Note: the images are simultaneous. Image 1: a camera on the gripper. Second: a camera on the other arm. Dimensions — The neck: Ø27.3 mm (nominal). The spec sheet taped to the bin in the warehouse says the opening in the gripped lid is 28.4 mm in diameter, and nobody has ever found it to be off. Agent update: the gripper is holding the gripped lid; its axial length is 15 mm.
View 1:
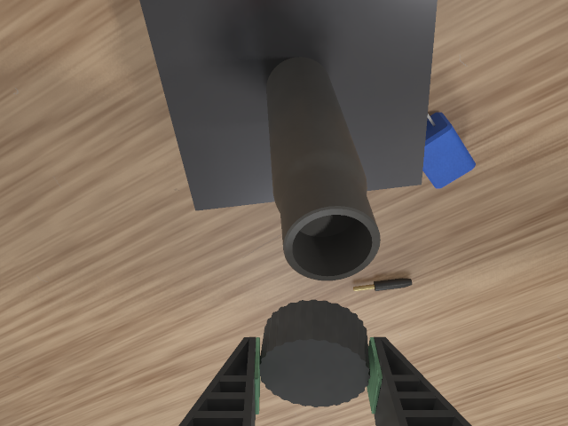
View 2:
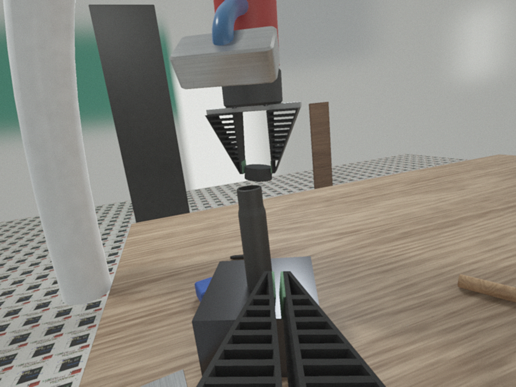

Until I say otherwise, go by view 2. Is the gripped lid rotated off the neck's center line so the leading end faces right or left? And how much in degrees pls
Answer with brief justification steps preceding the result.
Leading end at [258, 178]
10 mm back along its center line: [258, 170]
If it were straight, that would be at [257, 170]
The difference has a component of 1.2 px right
At about 0.85 px/mm, that's 1.2 / 0.85 = 1.4 mm
Its back end leans asin(1.4 / 10) = 8° that way, so its leading end points left
Answer: 8° left

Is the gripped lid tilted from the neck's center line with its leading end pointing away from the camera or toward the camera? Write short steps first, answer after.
If it were straight, the gripped lid would be seen about 79° from end-on
It's seen about 77° from end-on
Its back end leans 79 - 77 = 2° toward the camera, so its leading end points away from the camera
Answer: away

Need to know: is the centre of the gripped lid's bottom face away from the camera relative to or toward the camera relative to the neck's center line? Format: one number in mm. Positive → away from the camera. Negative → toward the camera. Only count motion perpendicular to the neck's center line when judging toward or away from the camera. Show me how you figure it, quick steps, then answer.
View 2: leading end at [258, 178], neck at [249, 187]
View 1: leading end at [315, 335], neck at [332, 247]
Let g be the gap along the axis, d the offset away from view 2's camera, and s the offset to the right in view 2
s ≈ 11.5 mm
In view 2 it looks 9.4 mm out along the axis: 0.98 g + 0.22 d = 9.4
In view 1 it looks 26.3 mm out along the axis: 0.66 g + 0.75 d + 0.01 s = 26.3
Solving: g = 2.2 mm, d = 33.0 mm
Answer: +33.0
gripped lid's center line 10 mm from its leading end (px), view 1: [314, 362]
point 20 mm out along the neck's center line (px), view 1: [343, 300]
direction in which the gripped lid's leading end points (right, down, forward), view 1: [0.09, -0.59, 0.80]
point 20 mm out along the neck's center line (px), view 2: [246, 169]
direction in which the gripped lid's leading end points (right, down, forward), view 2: [-0.03, 0.96, 0.27]
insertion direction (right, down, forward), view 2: [0.11, 0.97, 0.24]
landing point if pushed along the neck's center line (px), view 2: [258, 180]
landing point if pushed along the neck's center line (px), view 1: [314, 329]
